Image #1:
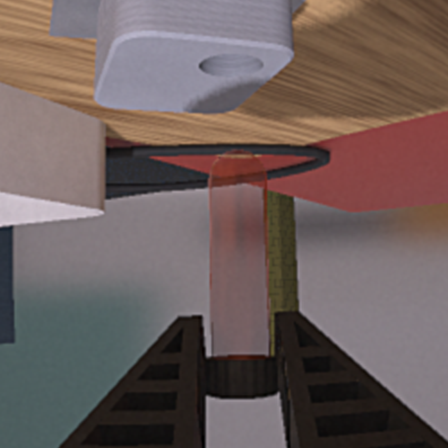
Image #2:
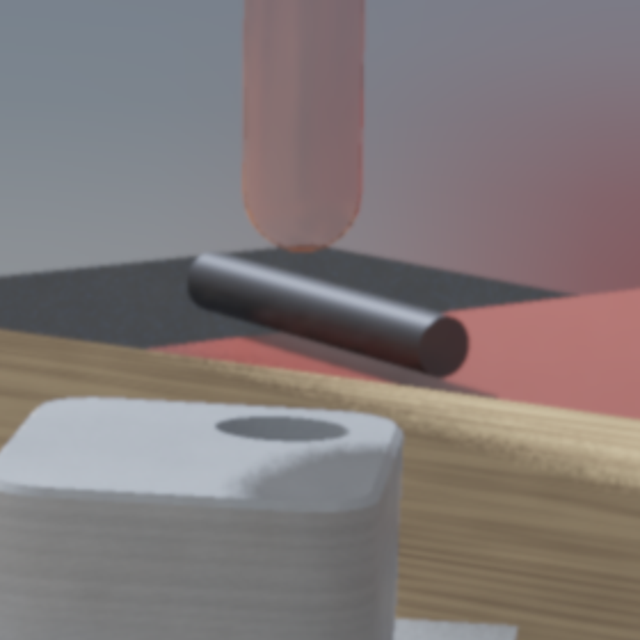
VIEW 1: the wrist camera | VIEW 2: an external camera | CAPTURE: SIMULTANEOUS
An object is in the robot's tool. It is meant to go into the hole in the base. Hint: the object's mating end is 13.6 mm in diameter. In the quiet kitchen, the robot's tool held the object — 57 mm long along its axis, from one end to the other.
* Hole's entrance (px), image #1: (231, 65)
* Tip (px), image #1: (237, 151)
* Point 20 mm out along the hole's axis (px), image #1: (232, 145)
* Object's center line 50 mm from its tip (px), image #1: (241, 365)
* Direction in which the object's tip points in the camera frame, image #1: [-0.03, -0.99, 0.16]
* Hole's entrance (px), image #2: (282, 428)
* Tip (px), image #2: (301, 250)
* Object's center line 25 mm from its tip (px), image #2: (304, 28)
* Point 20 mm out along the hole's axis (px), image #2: (288, 256)
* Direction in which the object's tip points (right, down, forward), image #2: [-0.03, 0.96, 0.26]
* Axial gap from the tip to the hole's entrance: 21 mm
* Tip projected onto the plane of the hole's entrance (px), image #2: (295, 431)
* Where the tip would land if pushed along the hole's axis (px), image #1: (235, 68)

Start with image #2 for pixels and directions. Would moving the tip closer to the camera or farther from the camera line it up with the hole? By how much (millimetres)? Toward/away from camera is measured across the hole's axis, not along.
Farther, 1 mm

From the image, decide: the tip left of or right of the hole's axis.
Right

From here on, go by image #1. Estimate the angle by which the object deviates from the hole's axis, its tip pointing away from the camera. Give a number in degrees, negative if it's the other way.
1

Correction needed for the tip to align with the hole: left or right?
Left
